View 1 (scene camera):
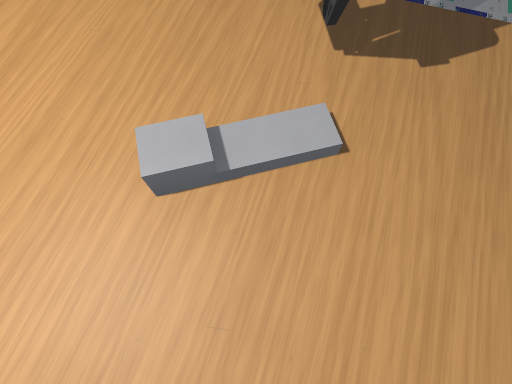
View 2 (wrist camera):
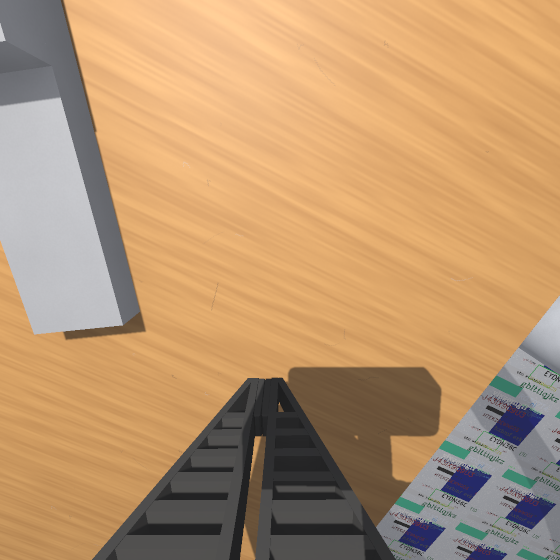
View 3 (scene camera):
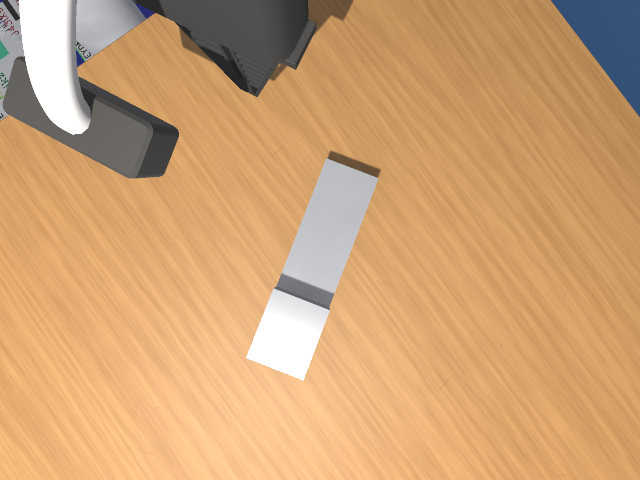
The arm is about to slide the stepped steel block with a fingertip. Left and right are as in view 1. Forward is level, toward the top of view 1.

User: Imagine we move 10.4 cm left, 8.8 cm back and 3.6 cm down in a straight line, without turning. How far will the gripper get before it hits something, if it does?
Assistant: About 13.7 cm
